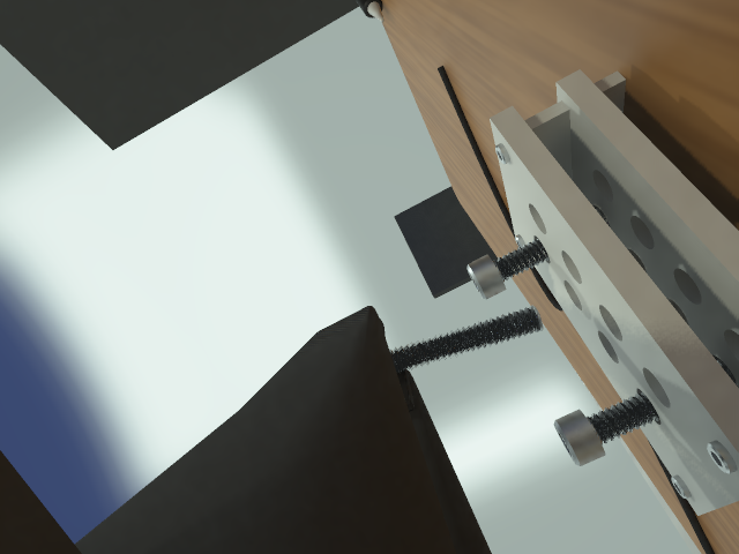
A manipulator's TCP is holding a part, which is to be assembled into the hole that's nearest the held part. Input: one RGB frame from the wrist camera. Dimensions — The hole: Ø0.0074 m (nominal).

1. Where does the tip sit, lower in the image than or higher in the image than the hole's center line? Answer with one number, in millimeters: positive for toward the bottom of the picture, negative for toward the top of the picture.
1.1
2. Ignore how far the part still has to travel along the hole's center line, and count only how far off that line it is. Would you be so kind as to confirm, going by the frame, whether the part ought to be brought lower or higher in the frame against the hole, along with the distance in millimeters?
Higher, 1.1 mm
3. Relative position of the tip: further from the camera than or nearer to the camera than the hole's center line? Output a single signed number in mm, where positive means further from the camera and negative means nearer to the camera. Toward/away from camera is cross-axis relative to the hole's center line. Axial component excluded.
-2.9
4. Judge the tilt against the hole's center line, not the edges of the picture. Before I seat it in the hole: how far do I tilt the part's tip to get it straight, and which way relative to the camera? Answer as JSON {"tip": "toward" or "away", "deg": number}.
{"tip": "toward", "deg": 4}
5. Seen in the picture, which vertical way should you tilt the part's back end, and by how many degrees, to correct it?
Down, 9°
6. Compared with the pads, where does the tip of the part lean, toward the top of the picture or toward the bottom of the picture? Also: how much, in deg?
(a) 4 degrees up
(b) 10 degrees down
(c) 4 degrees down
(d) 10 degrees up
b
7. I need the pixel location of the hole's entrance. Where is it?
x=572, y=295
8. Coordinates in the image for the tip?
x=538, y=317
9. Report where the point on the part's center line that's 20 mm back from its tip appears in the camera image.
x=448, y=345
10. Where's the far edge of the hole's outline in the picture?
x=569, y=296
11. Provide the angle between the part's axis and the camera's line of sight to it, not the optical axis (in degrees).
79
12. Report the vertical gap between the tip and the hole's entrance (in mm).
9.2
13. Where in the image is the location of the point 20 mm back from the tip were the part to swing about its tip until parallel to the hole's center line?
x=453, y=358
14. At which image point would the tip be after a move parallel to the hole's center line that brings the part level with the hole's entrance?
x=577, y=298
